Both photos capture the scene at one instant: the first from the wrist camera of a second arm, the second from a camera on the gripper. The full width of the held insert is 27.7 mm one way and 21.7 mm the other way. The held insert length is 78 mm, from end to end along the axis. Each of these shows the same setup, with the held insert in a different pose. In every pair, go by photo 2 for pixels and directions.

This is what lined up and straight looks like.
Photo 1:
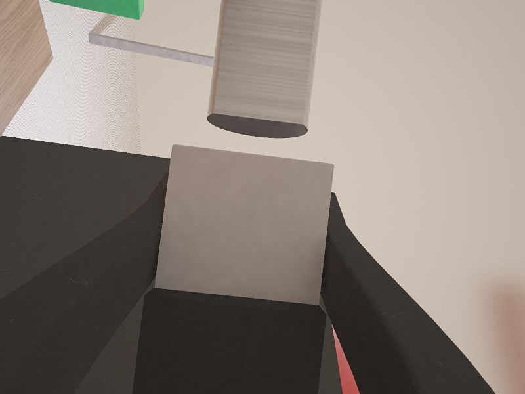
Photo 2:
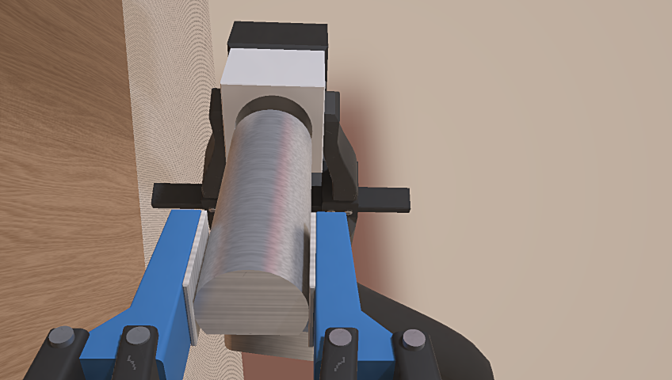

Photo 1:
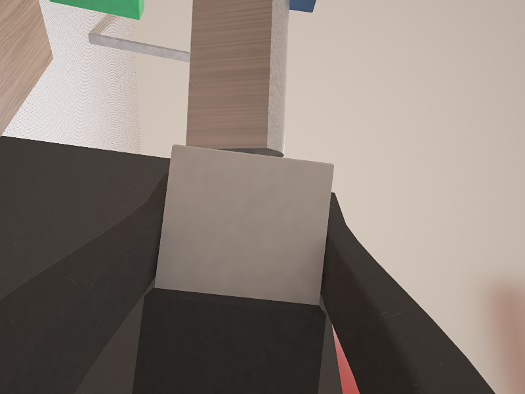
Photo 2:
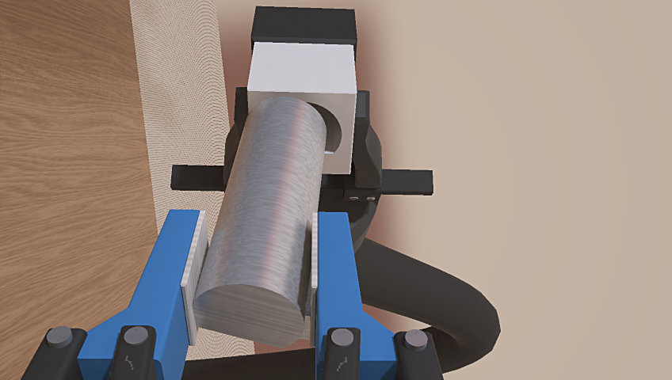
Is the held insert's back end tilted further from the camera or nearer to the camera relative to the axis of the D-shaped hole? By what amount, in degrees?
0°
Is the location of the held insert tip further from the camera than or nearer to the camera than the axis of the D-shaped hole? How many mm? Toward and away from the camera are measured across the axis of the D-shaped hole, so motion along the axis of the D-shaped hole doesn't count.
Nearer, 3.5 mm
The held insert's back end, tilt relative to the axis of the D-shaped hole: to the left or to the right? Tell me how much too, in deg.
Left, 4°
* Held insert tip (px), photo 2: (286, 130)
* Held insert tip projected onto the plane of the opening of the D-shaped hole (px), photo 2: (286, 126)

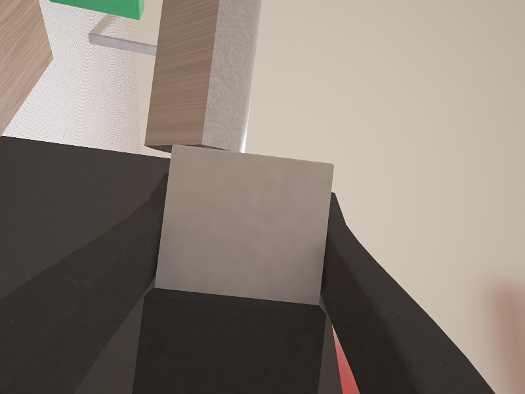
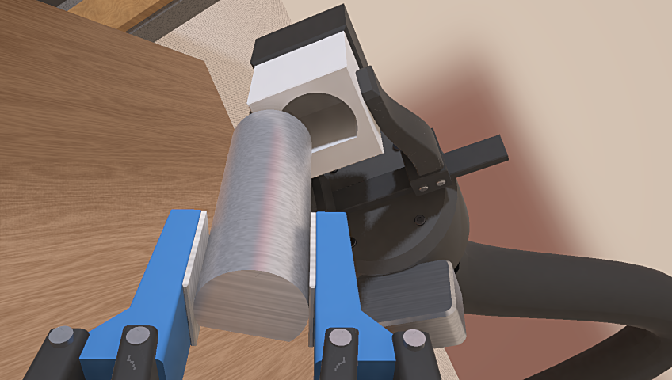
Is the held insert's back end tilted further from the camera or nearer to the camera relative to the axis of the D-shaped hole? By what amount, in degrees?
0°
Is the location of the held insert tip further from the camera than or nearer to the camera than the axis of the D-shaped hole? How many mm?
Further, 6.7 mm
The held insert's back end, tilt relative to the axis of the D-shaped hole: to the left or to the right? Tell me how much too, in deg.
0°
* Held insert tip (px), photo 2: (271, 145)
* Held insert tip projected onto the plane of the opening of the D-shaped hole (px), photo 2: (272, 142)

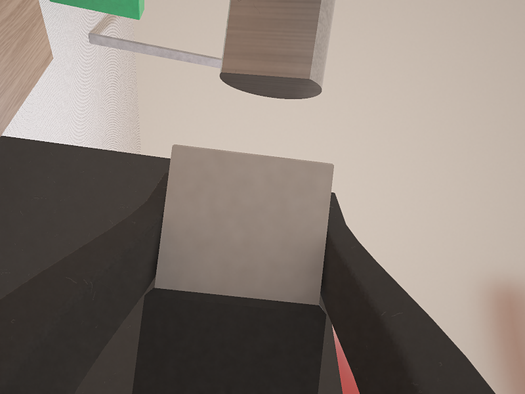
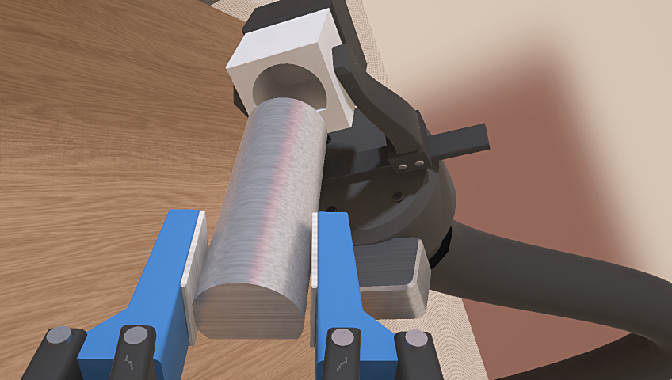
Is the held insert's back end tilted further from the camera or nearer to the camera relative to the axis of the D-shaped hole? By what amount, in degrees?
Further, 3°
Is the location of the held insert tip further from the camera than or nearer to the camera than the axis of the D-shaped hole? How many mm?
Further, 0.2 mm
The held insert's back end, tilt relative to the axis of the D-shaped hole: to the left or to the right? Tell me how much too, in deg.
Right, 4°
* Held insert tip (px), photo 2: (286, 132)
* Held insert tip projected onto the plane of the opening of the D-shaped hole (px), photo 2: (297, 101)
